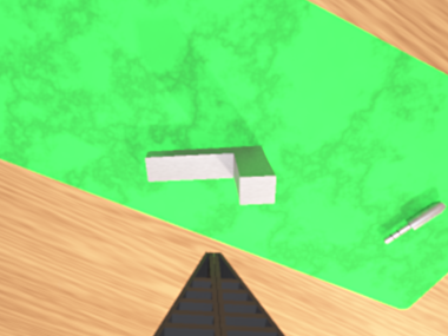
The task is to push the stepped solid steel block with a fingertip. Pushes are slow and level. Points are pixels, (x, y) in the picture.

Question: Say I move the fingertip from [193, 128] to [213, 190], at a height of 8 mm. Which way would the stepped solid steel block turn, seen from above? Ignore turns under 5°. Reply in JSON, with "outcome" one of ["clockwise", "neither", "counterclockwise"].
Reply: {"outcome": "counterclockwise"}
